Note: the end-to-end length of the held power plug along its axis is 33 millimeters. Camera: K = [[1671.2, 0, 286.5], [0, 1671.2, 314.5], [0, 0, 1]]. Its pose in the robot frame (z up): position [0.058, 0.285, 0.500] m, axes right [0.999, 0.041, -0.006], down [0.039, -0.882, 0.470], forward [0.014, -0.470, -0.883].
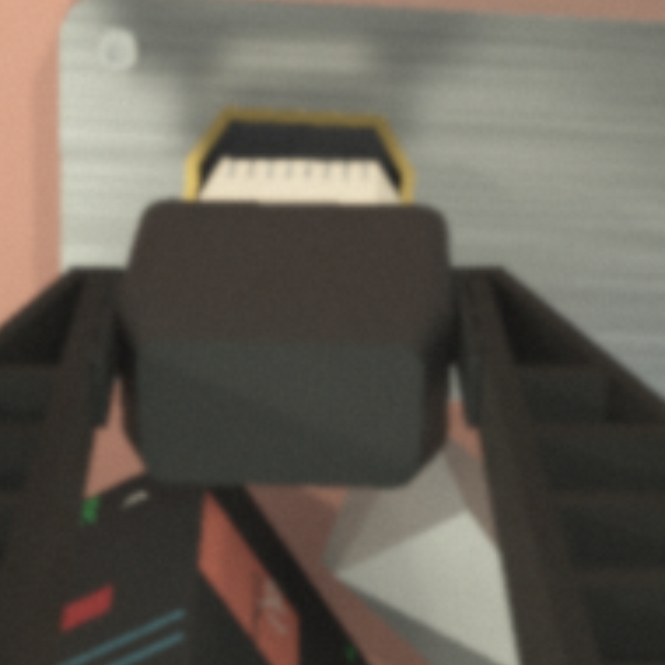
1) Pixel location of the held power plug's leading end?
[299, 220]
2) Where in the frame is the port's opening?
[299, 181]
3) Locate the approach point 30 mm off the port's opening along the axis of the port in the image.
[299, 327]
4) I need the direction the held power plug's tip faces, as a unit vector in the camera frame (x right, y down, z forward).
[0.05, -0.50, 0.87]
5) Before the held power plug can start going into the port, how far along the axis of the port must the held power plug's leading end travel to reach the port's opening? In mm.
11.2 mm
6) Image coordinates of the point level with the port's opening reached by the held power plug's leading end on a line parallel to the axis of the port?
[299, 171]
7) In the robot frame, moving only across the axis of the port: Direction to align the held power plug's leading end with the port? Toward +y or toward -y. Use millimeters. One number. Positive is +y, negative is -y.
-1.0
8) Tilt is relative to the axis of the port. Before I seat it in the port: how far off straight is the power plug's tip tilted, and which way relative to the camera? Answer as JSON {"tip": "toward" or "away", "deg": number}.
{"tip": "toward", "deg": 2}
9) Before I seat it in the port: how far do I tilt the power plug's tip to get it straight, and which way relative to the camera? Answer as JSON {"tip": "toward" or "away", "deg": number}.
{"tip": "away", "deg": 2}
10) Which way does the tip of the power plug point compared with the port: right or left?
Right
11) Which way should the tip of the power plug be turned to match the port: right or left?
Left
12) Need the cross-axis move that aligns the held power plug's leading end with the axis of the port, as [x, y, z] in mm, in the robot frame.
[0.0, -1.0, 0.0]
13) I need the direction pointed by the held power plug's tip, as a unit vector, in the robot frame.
[0.04, 0.04, -1.00]
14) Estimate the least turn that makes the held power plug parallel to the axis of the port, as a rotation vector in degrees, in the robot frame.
[-2, 3, 0]
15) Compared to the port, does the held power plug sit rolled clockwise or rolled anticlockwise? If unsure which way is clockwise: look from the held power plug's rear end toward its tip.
anticlockwise
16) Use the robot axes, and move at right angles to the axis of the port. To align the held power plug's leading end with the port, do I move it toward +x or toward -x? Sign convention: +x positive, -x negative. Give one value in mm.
0.0
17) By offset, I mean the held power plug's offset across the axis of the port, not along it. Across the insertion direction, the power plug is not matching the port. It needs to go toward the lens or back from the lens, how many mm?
Back from the lens, 1.0 mm.
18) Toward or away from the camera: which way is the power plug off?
Toward the camera
